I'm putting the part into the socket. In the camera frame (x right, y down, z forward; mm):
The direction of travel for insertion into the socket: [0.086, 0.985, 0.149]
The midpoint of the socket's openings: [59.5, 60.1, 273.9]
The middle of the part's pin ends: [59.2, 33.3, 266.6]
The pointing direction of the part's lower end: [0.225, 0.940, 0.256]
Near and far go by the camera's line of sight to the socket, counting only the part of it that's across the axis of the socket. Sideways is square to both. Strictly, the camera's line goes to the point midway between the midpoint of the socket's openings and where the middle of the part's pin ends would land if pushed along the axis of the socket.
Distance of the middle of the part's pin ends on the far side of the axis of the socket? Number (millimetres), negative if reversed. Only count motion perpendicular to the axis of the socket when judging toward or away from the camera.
-2.7

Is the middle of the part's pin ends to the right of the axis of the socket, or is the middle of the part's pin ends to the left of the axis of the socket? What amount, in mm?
right, 2.6 mm

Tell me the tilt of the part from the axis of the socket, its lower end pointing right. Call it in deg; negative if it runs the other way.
6.7

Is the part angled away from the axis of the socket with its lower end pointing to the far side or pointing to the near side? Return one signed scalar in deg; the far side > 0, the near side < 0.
8.0
